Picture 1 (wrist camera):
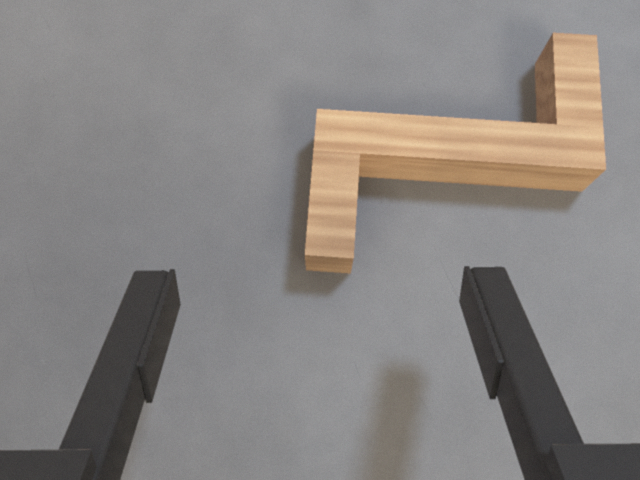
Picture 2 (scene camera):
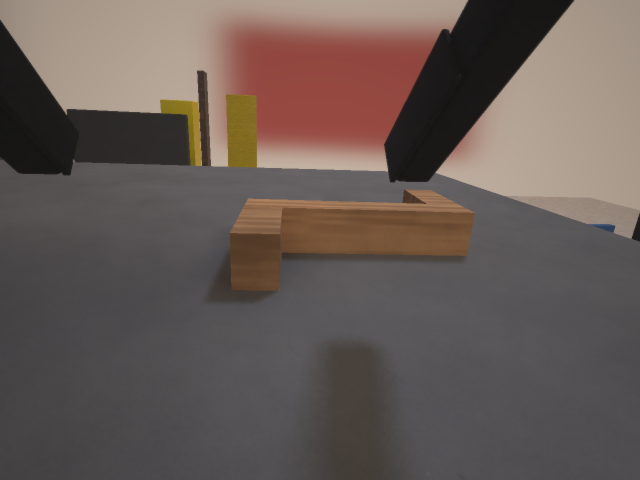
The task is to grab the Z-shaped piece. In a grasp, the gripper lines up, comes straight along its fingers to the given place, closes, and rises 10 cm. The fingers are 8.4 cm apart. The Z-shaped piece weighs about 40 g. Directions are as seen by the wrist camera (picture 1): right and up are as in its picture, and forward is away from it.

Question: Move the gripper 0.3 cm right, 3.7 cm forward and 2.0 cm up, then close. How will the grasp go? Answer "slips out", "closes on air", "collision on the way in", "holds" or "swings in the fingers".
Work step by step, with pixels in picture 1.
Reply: Open fingertips: [211, 222] and [446, 219]
Their height above the table: 1.8 cm
Way in: clear.
The fingers overlap it by 1.2 cm from their tips.
Width at the pads: 1.7 cm
Once gripped, the pads press on it head-on.
Weight: about 40 g
Center of mass: [453, 151]
The pads can hold that.
Answer: holds
